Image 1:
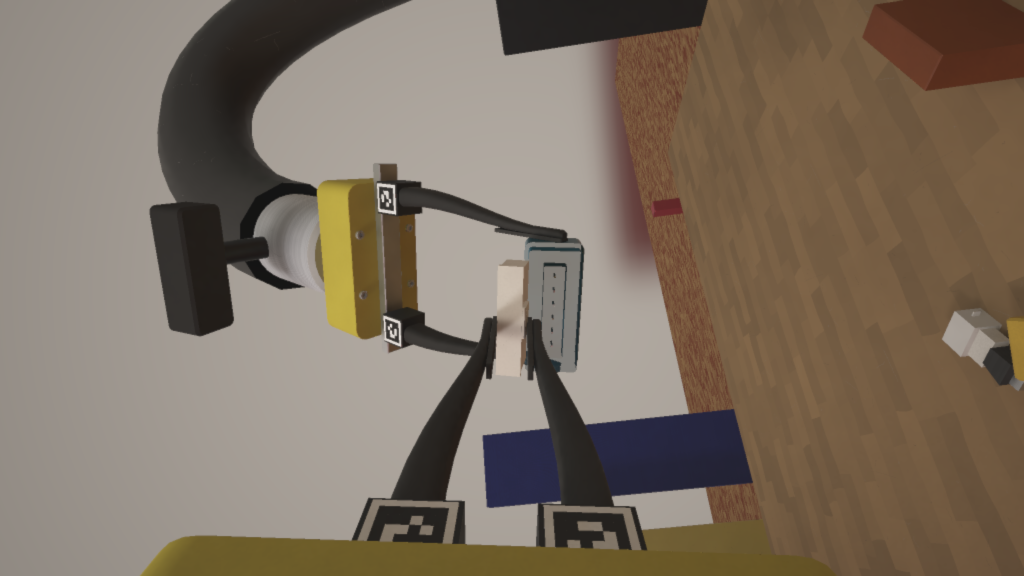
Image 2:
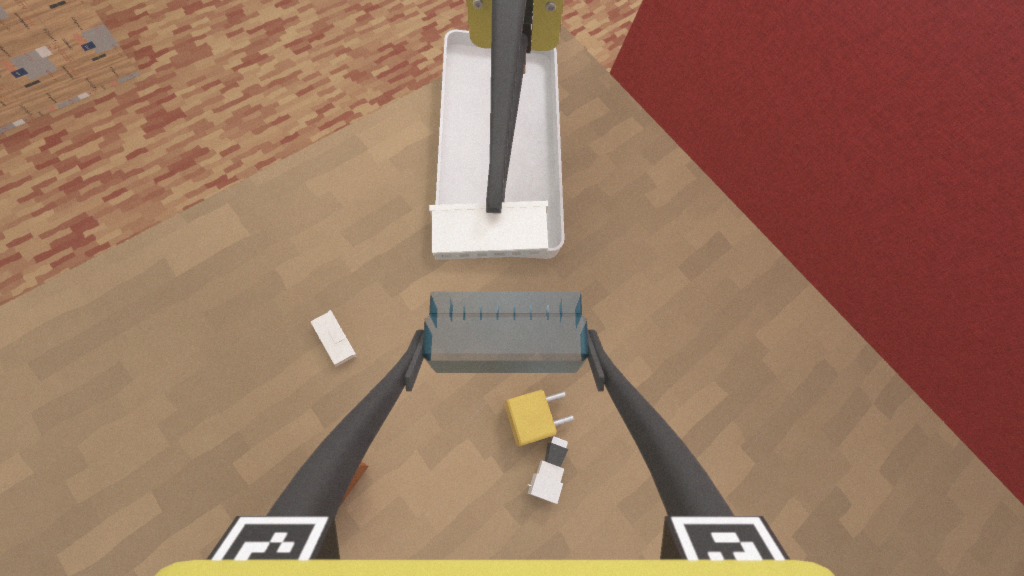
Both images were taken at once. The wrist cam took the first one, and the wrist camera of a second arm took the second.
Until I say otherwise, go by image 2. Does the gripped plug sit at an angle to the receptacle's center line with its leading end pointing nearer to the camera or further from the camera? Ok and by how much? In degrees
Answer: 8° further

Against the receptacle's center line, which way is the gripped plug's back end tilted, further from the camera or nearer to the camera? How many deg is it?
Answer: 8° nearer

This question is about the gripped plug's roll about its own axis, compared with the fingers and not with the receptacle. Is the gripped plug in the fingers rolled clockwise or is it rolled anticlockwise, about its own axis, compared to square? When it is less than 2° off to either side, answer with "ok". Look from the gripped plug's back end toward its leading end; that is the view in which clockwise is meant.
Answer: ok

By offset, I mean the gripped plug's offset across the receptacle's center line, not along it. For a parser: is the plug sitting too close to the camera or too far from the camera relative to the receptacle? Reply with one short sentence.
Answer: It is too close to the camera.

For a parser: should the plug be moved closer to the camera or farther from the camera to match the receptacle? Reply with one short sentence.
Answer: It should be moved farther from the camera.

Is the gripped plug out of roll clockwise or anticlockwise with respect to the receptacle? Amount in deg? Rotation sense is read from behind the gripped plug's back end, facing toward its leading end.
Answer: 0°
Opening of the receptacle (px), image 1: (553, 313)
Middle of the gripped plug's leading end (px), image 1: (516, 309)
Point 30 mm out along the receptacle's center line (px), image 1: (558, 340)
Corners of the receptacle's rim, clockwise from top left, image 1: (544, 266), (567, 266), (562, 358), (540, 357)
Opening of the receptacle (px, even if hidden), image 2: (506, 301)
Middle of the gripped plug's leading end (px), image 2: (490, 254)
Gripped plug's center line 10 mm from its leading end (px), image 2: (489, 226)
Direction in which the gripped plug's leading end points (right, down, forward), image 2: [0.04, 0.98, -0.21]
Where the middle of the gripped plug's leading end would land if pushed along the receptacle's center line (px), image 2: (490, 287)
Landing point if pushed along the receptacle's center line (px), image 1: (516, 300)
